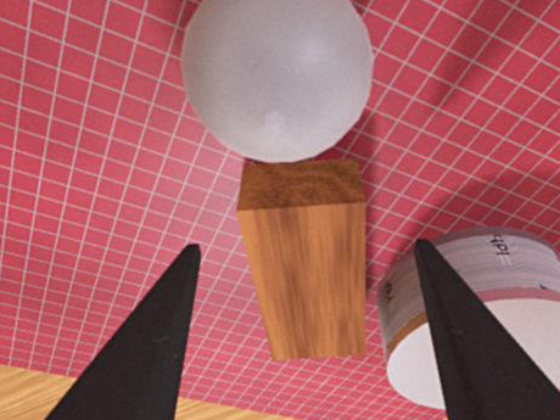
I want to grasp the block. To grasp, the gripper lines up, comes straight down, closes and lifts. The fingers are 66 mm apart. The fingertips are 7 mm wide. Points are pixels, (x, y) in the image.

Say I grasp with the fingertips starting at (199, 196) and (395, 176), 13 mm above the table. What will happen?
It's held firmly, and lifts cleanly.
